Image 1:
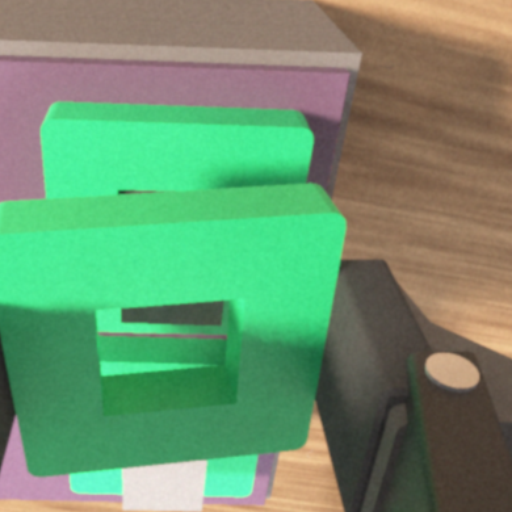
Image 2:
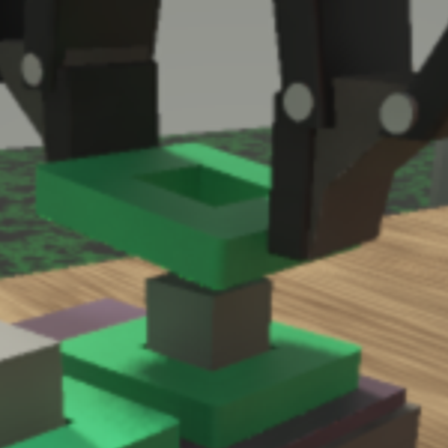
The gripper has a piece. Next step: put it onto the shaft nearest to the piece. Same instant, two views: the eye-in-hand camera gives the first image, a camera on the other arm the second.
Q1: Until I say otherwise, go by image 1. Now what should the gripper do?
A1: Tilt the piece's rear end 7° left, pivoting on its leading end. Turn it 2° clockwise, as seen from its rear end. Move the piece 1.3 mm right. Then slide it straight on.
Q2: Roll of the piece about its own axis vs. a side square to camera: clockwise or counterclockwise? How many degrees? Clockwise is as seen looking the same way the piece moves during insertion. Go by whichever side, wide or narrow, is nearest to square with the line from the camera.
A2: clockwise, 8°
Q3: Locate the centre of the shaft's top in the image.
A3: (173, 284)
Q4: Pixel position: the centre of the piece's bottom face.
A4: (163, 321)
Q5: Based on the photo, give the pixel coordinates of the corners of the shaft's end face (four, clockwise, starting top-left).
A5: (119, 237), (230, 241), (221, 326), (120, 323)
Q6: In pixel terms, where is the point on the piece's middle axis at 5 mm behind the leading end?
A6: (168, 346)
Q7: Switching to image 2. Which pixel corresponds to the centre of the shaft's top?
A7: (209, 278)
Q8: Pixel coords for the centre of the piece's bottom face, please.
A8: (202, 230)
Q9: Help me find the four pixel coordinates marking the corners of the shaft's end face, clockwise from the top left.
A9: (145, 278), (206, 262), (273, 279), (213, 297)
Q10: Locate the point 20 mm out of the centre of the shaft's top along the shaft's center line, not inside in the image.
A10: (211, 153)
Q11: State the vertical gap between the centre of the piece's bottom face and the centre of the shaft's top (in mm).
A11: 7.8 mm
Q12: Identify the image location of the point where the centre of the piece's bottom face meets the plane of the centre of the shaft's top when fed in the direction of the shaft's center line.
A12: (201, 278)
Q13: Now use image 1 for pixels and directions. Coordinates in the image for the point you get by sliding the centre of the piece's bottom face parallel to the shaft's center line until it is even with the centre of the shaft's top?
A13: (164, 286)
